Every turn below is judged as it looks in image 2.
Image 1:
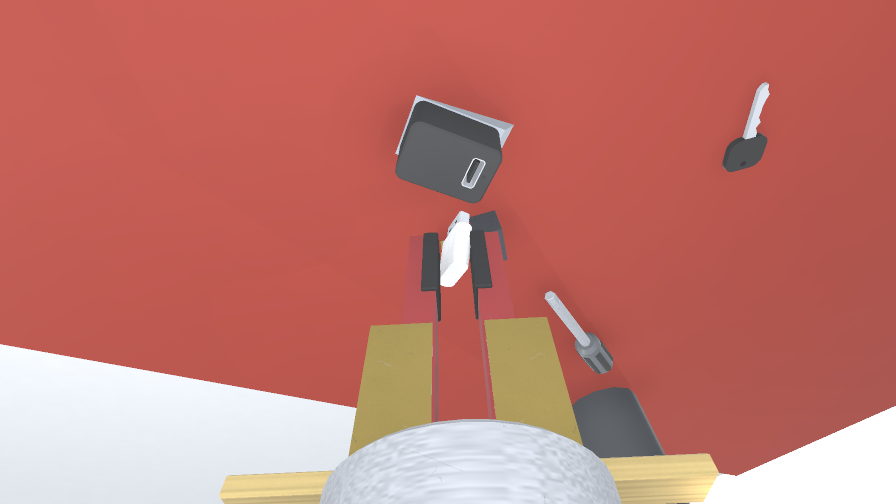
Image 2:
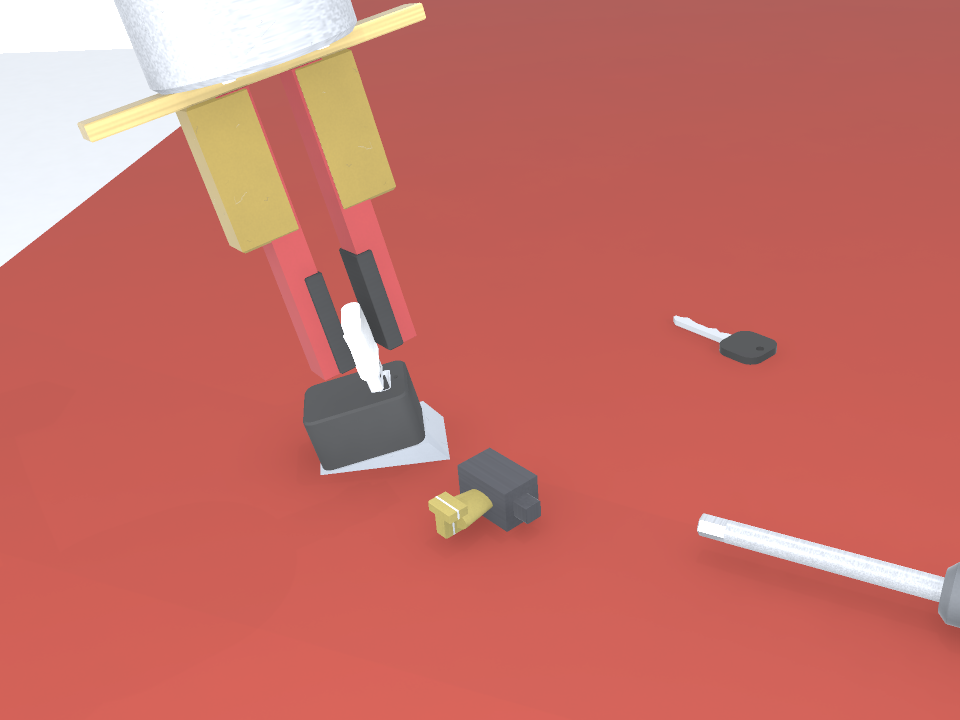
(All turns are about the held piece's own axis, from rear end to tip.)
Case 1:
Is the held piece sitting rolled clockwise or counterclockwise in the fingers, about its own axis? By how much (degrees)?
Clockwise, 27 deg
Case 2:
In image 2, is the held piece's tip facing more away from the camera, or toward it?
Away
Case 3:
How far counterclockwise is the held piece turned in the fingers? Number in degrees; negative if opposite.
-27
